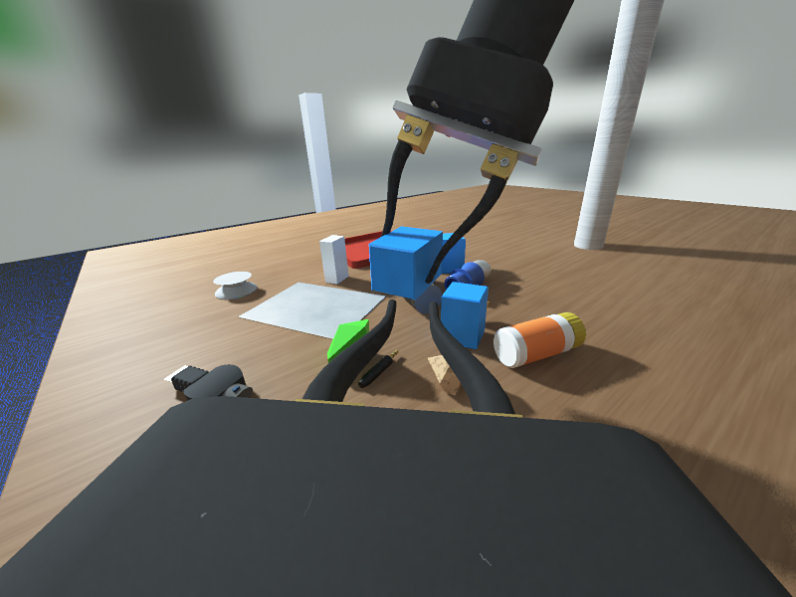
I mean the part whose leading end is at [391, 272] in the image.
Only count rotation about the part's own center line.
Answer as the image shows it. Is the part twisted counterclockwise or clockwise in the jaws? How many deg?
17° counterclockwise
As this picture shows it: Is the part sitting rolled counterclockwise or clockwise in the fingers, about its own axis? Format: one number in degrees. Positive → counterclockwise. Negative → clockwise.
+17
